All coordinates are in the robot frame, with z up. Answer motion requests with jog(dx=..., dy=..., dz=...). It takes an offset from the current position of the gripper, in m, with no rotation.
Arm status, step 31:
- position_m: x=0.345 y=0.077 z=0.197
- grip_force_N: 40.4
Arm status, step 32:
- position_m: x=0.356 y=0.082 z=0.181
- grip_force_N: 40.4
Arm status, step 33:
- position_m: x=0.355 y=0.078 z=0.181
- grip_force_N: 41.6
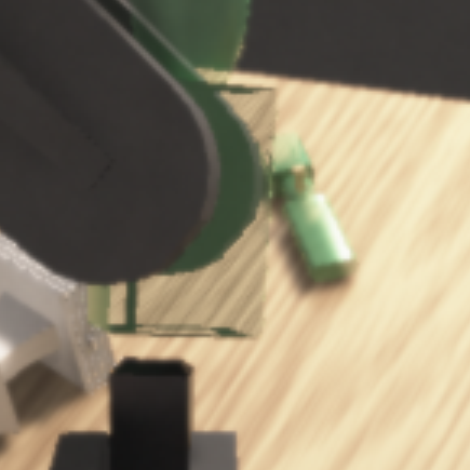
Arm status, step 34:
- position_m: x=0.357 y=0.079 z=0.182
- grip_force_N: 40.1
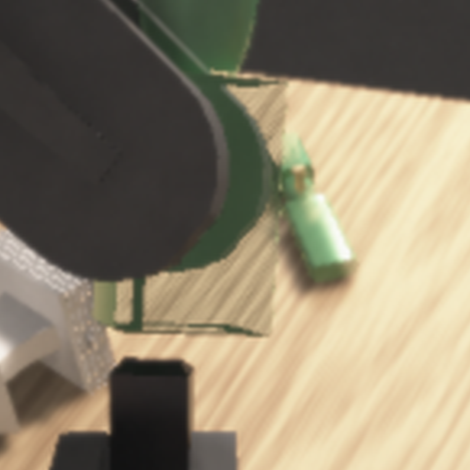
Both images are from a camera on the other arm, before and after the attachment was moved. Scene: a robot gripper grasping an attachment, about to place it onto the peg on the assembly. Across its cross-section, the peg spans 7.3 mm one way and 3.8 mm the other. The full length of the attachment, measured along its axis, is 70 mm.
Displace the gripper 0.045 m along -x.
jog(dx=-0.045, dy=0.000, dz=0.000)
